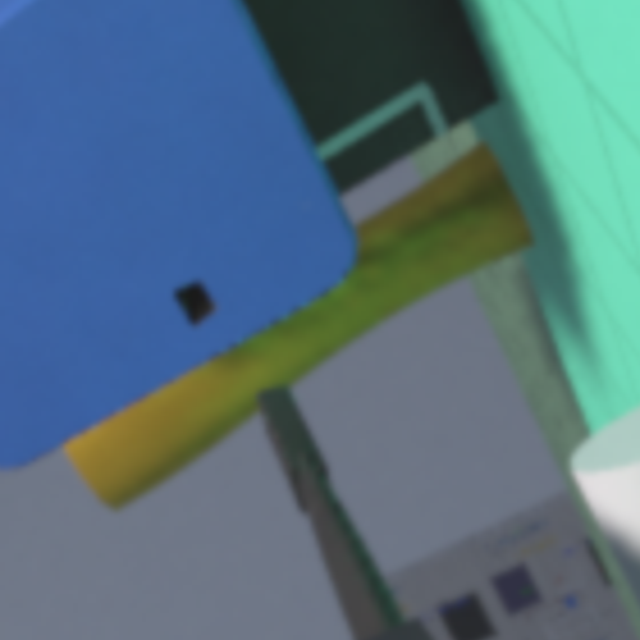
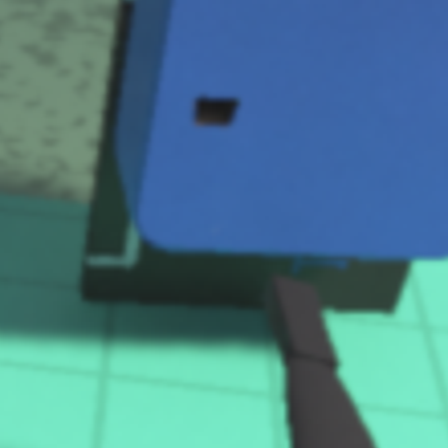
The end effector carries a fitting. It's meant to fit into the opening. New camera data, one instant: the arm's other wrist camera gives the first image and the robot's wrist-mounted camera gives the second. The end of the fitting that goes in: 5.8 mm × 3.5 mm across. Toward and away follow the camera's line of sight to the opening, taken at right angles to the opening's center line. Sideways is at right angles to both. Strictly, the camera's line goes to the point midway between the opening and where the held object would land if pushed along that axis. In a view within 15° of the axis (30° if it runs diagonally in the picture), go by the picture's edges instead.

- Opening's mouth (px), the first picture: x=195, y=302
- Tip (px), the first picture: x=276, y=407
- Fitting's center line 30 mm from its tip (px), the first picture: x=351, y=572
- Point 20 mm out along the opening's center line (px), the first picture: x=217, y=378
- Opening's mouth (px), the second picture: x=214, y=112
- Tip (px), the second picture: x=286, y=291
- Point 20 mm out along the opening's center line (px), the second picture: x=239, y=174
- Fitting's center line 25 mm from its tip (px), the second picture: x=327, y=422
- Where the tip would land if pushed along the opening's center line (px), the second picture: x=233, y=157
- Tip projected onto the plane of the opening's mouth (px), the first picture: x=224, y=253

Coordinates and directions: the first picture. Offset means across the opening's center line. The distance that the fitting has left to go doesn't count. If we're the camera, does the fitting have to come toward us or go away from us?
away from us

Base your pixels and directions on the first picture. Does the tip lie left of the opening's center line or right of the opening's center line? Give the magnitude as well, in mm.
Right, 5.3 mm

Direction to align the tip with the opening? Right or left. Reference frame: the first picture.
Left

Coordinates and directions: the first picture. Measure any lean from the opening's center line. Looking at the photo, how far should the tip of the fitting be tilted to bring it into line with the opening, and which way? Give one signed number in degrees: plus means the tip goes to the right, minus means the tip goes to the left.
3°

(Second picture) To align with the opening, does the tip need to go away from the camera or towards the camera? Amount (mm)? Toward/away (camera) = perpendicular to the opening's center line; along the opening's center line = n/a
Towards, 7.4 mm

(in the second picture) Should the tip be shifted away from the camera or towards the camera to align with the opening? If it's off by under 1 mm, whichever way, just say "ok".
Towards
